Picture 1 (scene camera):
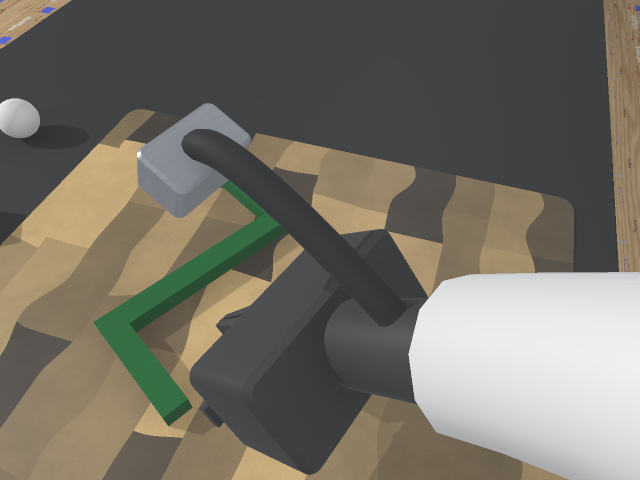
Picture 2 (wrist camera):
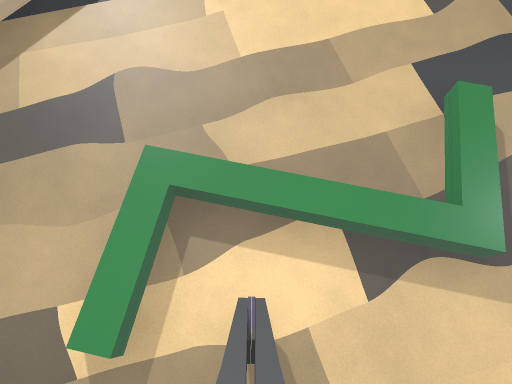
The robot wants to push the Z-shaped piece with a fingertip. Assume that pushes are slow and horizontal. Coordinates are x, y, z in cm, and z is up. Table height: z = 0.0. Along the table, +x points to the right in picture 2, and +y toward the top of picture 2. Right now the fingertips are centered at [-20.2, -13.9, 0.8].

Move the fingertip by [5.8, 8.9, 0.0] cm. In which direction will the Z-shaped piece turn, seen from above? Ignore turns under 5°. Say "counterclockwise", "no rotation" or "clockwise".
no rotation

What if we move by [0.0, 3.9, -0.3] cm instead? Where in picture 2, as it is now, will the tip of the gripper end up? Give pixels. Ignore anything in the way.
[251, 217]

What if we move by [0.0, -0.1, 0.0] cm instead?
[251, 311]

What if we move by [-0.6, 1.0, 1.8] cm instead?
[233, 277]
